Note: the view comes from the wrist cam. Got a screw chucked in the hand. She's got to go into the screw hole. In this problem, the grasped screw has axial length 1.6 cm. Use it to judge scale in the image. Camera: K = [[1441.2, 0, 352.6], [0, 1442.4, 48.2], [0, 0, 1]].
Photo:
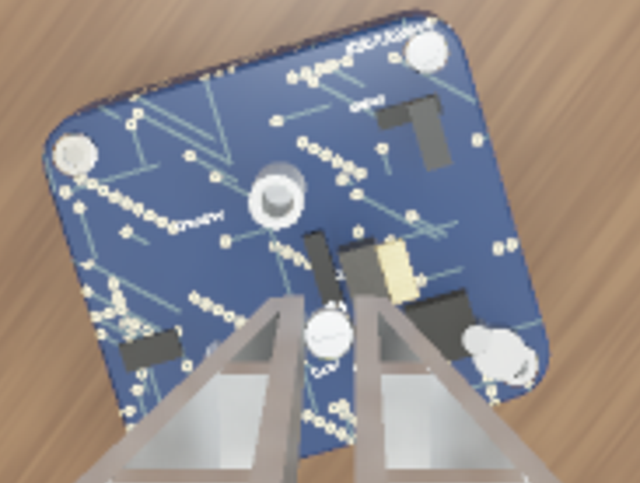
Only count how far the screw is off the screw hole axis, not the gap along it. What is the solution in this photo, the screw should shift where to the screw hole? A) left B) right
A
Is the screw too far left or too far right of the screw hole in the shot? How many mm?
Right, 8.6 mm
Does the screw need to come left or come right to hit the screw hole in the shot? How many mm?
Left, 8.6 mm
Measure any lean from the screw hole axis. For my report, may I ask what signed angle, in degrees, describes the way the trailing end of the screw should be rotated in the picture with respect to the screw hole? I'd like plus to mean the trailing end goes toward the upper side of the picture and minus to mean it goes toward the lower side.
-7°
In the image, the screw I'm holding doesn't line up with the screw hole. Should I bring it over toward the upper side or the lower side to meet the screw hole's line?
upper
